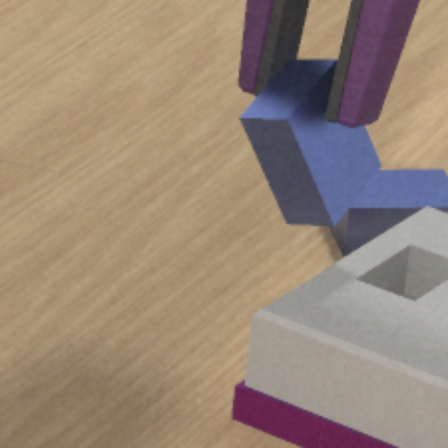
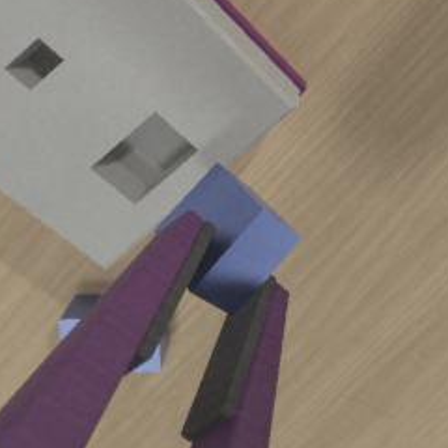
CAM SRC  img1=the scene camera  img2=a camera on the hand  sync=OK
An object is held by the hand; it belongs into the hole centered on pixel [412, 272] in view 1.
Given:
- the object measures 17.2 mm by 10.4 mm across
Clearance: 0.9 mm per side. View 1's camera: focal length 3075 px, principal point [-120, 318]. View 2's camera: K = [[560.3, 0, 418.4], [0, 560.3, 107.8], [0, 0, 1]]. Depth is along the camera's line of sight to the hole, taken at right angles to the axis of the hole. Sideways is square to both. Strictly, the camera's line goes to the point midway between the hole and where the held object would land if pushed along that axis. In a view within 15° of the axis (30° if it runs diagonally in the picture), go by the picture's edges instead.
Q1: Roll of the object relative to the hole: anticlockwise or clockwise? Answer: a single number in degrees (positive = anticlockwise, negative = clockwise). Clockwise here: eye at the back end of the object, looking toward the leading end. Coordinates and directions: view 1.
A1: 0.0

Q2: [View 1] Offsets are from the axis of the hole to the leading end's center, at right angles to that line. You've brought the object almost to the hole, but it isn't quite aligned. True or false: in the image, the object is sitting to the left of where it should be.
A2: True

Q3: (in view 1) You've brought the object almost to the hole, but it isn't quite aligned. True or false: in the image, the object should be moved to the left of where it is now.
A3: False

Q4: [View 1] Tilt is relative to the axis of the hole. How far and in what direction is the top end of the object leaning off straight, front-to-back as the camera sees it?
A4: 10.0° toward the camera

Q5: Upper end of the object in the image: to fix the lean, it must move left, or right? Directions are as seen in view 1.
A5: right
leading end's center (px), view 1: [334, 195]
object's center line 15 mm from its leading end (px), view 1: [304, 127]
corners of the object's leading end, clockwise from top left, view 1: [334, 164], [381, 165], [334, 226], [286, 224]
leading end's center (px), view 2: [205, 208]
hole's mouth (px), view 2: [145, 159]
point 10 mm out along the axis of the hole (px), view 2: [131, 178]
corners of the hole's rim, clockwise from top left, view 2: [89, 168], [155, 111], [198, 150], [135, 204]
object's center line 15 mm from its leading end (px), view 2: [231, 241]
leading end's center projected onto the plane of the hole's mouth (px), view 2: [215, 181]
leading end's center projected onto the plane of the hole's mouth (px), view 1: [326, 260]
